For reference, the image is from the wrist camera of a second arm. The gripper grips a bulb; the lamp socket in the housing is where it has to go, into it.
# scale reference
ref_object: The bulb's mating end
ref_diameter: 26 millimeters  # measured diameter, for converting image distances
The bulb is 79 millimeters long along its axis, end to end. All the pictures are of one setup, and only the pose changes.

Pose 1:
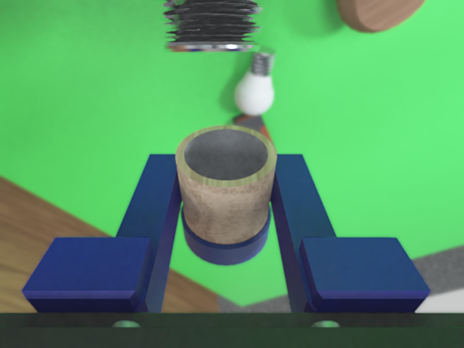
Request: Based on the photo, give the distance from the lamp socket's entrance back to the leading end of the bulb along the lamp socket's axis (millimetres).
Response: 29 mm

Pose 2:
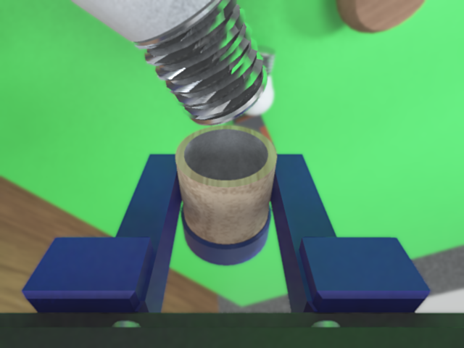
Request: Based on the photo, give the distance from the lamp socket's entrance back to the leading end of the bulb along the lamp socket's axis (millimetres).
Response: 18 mm

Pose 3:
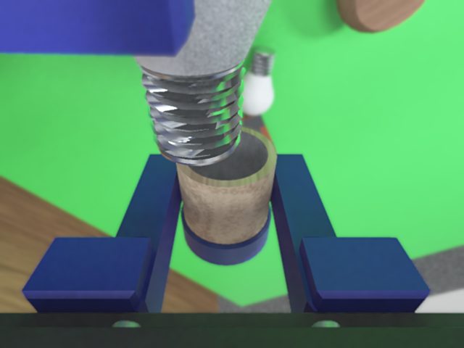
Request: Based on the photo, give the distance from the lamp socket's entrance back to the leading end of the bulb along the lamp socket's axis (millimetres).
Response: 6 mm

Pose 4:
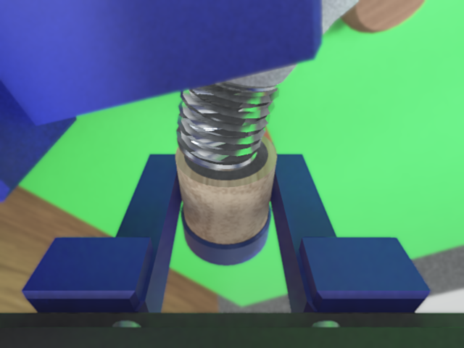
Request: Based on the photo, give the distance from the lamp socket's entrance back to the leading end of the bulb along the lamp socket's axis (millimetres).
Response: 3 mm

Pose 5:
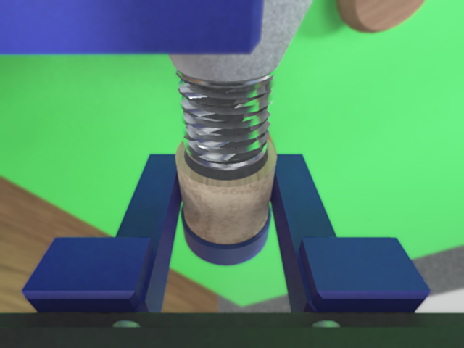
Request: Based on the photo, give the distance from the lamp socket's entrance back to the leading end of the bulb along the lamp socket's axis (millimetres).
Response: 3 mm

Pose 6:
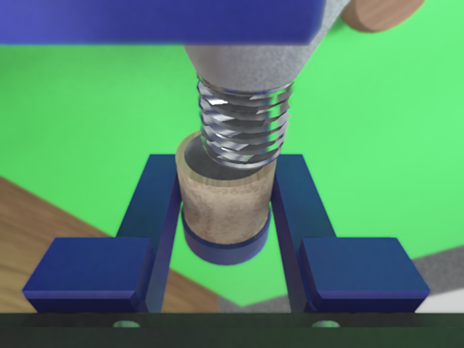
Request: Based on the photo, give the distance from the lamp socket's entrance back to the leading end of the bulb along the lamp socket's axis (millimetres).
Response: 3 mm

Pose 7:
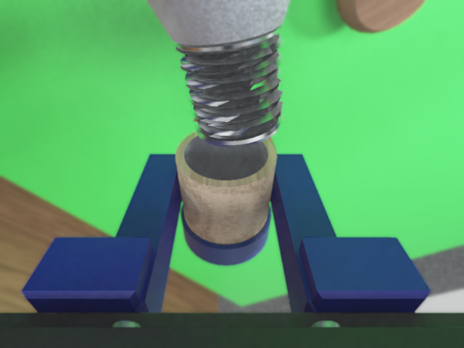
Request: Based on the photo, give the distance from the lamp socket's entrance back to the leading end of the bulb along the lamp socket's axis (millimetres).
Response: 10 mm

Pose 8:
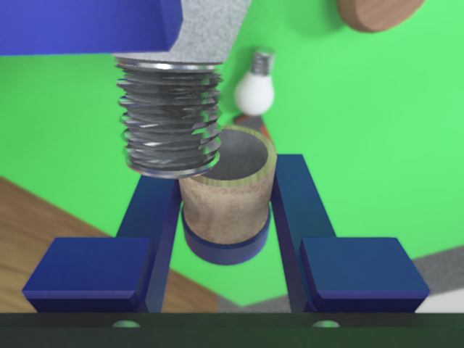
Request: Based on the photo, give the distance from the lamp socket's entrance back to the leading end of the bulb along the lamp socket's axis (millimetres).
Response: 5 mm
